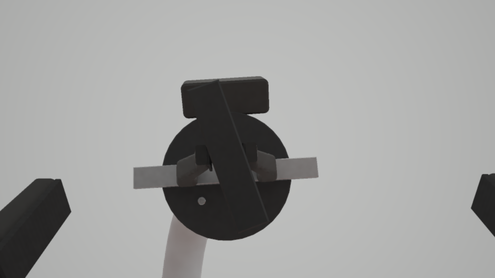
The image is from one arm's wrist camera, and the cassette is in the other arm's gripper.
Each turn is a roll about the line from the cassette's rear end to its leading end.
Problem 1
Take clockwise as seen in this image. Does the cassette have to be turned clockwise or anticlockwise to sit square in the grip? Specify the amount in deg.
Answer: 16 deg clockwise

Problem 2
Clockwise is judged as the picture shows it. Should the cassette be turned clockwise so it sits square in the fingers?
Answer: Yes

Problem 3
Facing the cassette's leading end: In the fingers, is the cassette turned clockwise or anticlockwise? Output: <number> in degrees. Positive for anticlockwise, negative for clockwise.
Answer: 16
